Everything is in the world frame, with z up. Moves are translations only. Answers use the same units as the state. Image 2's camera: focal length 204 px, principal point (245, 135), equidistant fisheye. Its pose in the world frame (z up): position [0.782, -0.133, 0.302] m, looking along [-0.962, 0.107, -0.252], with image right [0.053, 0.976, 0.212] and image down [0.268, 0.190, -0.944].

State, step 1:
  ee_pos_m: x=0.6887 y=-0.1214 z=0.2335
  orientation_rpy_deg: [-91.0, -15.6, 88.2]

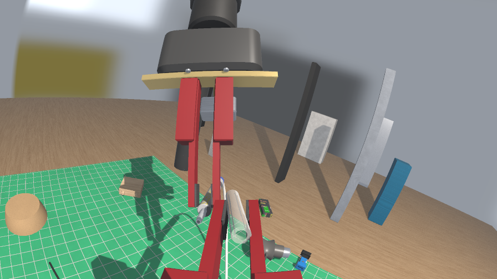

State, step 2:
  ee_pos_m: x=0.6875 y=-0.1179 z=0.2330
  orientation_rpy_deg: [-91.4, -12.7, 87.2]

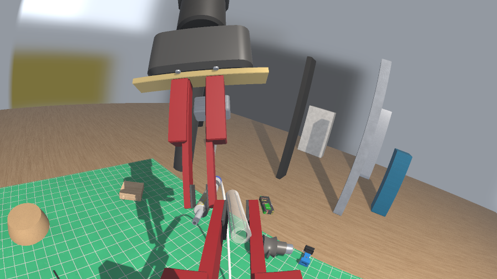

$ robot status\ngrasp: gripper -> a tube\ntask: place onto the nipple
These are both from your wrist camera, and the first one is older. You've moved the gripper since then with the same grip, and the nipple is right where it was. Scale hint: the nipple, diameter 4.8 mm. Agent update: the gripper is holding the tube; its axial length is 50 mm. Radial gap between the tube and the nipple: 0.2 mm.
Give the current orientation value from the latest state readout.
[-91.4, -12.7, 87.2]
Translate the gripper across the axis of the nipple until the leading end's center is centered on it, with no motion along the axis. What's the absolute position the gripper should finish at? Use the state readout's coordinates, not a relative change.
x=0.6912 y=-0.1397 z=0.2066
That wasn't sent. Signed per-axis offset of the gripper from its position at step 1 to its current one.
x=-0.0012 y=0.0035 z=-0.0005
